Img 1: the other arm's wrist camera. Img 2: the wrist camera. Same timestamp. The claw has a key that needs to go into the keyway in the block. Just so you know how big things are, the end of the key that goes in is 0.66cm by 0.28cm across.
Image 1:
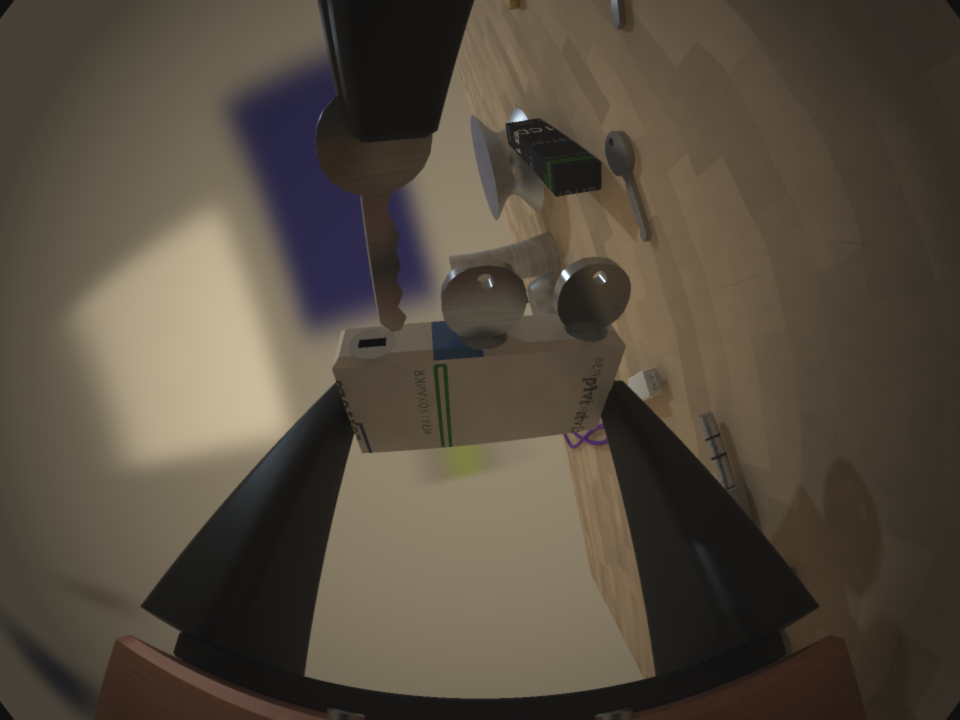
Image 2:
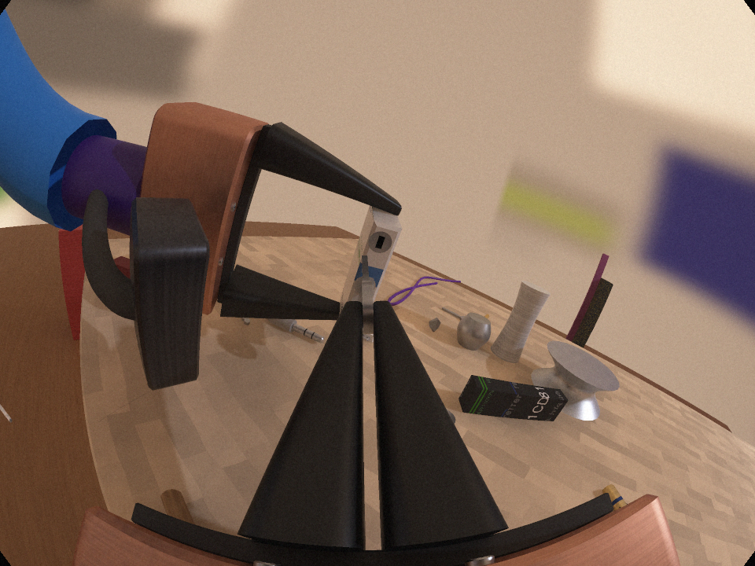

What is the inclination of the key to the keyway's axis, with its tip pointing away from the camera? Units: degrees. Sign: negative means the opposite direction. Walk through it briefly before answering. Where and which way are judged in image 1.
If it were straight, the key would be seen about 55° from end-on
It's seen about 55° from end-on
Its tail end leans 55 - 55 = 0°
Answer: 0
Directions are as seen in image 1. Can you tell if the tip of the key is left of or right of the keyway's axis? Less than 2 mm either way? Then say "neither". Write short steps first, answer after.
Tip at [395, 327], keyway at [372, 342]
Gap along the axis ≈ 8.7 mm
Pushed straight in, it lands at [400, 357]
Its miss has a component of 24.5 px right
Scale that way ≈ 4.04 px/mm
Offset = 24.5 / 4.04 = 6.1 mm
Answer: right
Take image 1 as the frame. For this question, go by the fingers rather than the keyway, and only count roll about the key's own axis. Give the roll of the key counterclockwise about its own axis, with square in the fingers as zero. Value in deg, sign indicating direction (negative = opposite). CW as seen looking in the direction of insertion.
0
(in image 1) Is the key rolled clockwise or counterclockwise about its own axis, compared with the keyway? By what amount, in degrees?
18 degrees counterclockwise
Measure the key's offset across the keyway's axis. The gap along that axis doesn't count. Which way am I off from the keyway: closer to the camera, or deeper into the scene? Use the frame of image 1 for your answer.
Closer to the camera.
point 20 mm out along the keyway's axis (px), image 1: [358, 272]
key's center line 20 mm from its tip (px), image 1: [384, 245]
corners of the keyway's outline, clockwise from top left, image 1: [359, 340], [386, 337], [385, 345], [357, 348]
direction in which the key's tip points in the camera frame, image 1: [-0.02, 0.76, 0.65]
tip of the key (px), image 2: [364, 258]
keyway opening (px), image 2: [380, 242]
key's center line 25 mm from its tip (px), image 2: [366, 285]
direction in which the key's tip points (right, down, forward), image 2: [-0.06, -0.54, 0.84]
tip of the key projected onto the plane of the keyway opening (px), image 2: [364, 251]
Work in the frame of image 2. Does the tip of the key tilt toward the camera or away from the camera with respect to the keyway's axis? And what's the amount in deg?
0 degrees
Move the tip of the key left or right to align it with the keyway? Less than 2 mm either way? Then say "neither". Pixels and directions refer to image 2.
right
